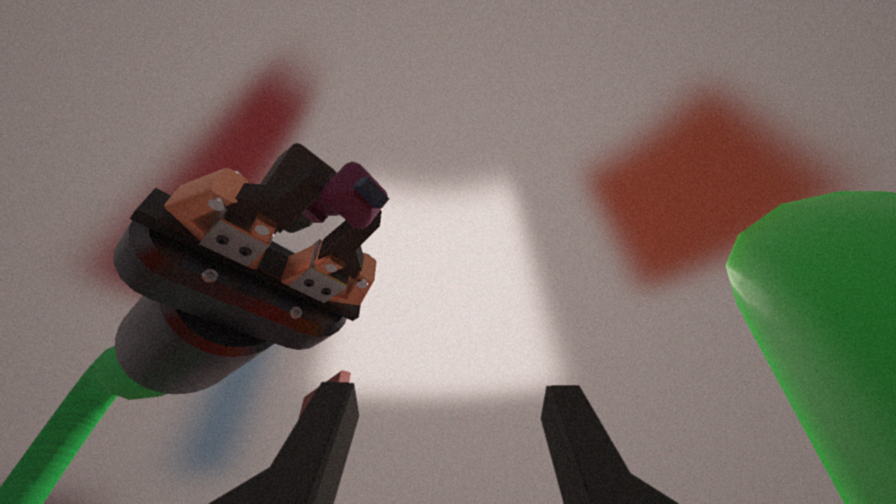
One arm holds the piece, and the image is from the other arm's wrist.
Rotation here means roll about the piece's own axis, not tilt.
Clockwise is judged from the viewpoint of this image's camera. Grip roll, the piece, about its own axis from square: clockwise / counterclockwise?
Clockwise
